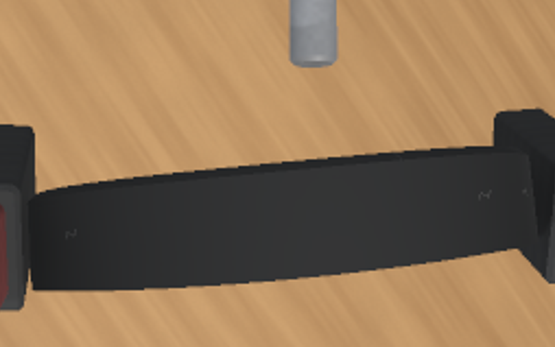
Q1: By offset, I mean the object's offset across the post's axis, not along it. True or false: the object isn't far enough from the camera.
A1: True

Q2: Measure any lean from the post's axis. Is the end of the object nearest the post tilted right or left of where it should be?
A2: left

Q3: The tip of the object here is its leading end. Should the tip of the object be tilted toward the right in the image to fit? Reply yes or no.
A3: yes

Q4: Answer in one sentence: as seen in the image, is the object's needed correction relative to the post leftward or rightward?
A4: Its needed correction is rightward.

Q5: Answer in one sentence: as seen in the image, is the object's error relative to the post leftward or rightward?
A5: Its error is leftward.

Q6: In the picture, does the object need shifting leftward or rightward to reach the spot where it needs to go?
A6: It needs shifting rightward.
